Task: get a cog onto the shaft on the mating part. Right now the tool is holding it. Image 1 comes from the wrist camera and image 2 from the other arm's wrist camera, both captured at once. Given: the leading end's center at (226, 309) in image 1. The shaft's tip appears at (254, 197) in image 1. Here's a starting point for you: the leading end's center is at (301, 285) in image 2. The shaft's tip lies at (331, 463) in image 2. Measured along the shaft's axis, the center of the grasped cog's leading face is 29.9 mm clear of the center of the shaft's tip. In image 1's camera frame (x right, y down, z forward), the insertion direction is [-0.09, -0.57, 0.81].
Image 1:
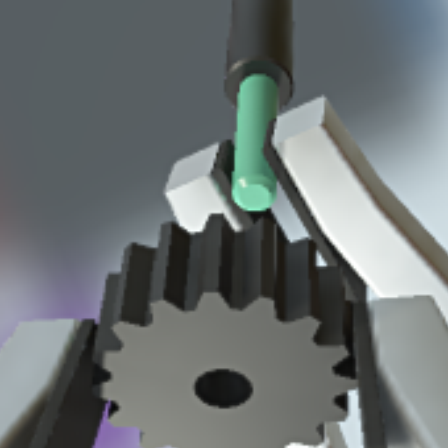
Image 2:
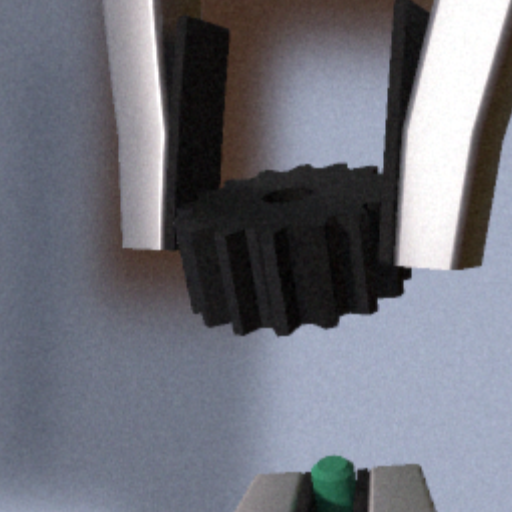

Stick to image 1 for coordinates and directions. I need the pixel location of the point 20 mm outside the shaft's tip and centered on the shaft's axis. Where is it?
(252, 277)
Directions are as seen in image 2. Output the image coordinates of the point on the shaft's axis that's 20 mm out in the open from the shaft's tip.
(316, 354)
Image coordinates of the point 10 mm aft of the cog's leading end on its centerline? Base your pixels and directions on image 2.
(291, 223)
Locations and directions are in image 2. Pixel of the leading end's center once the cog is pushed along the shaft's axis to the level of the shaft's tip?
(323, 451)
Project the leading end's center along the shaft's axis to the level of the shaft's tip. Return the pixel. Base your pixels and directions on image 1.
(234, 183)
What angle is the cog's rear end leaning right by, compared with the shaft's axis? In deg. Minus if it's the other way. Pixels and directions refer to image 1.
0
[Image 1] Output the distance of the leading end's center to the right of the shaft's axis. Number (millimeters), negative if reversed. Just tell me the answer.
-3
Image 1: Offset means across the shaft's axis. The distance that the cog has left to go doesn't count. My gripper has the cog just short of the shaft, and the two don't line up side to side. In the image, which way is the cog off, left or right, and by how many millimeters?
Left, 3 mm
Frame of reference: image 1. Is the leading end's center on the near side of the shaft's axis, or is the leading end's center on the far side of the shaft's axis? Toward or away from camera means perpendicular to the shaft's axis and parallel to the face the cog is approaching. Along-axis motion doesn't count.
near side
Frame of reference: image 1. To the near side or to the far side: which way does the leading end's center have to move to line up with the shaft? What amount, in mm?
far side, 2 mm
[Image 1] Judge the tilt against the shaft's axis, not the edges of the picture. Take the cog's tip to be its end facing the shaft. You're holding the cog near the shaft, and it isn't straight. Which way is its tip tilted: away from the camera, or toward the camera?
toward
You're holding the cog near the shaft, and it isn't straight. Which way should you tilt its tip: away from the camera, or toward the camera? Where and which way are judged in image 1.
away
